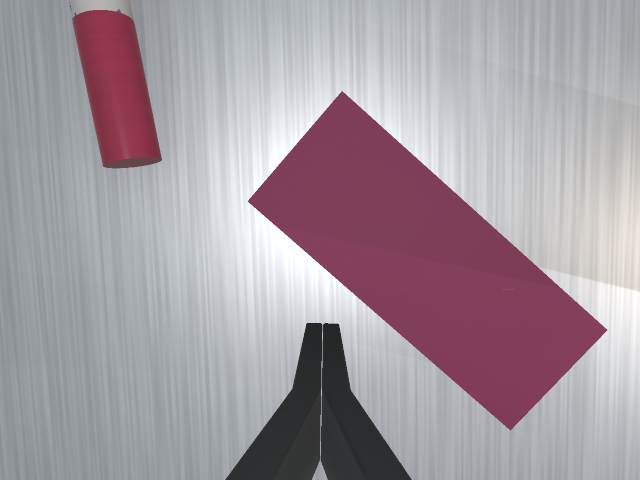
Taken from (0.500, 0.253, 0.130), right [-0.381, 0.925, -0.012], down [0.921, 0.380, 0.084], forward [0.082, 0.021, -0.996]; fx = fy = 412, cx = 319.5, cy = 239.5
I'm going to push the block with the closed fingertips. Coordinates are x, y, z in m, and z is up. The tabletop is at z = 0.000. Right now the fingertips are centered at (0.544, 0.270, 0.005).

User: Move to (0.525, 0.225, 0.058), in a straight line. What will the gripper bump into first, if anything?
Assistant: Nothing
